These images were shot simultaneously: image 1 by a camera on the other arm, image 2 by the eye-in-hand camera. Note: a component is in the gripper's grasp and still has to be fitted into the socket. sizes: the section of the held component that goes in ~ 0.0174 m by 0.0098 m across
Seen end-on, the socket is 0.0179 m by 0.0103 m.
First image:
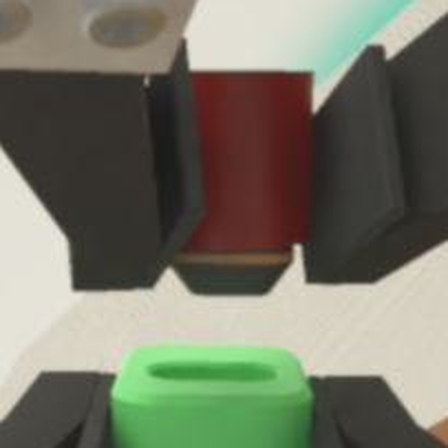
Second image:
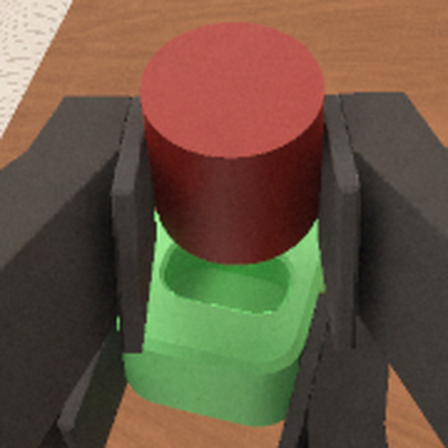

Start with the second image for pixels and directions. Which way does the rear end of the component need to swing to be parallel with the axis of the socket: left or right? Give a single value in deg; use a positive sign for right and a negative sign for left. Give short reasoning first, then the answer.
Tip at x=239, y=230
20 mm back along its center line: x=234, y=134
If it were straight, that would be at x=238, y=130
The difference has a component of 4.3 px left
At about 8.25 px/mm, that's 4.3 / 8.25 = 0.5 mm
Its rear end leans asin(0.5 / 20) = 1° that way, so its tip points right
=> 1
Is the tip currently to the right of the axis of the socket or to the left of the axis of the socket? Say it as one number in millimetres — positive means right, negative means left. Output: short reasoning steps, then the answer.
Tip at x=239, y=230, socket at x=227, y=273
Gap along the axis ≈ 11.2 mm
Pushed straight in, it lands at x=240, y=277
Its miss has a component of 13.1 px right
Scale that way ≈ 7.03 px/mm
Offset = 13.1 / 7.03 = 1.9 mm
=> 1.9
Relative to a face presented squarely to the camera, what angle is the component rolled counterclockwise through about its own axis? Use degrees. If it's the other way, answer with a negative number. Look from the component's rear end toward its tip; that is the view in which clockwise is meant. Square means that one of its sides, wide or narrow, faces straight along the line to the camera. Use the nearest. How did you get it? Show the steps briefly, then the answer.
Across its tip, its midline runs from x=201, y=220 to x=278, y=240
Square to the camera, that would run from x=199, y=232 to x=280, y=228
So it's rolled about 21° clockwise
=> -21
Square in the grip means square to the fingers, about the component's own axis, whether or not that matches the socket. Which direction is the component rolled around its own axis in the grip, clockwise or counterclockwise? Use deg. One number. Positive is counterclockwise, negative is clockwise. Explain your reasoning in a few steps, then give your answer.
Across its tip, its midline runs from x=201, y=220 to x=278, y=240
Square in the fingers, that would run from x=199, y=231 to x=280, y=229
So it's rolled about 19° clockwise
=> -19
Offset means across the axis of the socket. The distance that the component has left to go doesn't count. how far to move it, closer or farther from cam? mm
farther, 0.8 mm
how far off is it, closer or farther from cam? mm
closer, 0.8 mm
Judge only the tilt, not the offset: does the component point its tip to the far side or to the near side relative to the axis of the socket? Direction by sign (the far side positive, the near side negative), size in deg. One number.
2
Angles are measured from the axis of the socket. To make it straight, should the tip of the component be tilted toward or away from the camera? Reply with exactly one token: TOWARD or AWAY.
TOWARD
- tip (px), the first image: x=229, y=292
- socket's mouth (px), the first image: x=213, y=370
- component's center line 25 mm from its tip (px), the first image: x=230, y=99
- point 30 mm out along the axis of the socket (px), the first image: x=217, y=148
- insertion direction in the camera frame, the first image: [-0.02, 0.95, 0.31]
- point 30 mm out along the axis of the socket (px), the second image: x=223, y=132
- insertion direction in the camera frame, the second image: [-0.01, 0.64, 0.77]
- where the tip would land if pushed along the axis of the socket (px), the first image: x=228, y=371
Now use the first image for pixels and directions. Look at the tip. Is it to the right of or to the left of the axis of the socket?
right
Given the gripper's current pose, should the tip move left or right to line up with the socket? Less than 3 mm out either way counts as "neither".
neither
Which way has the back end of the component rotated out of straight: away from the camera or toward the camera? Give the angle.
Toward the camera, 2°
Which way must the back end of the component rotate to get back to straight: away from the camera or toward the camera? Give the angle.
Away from the camera, 2°
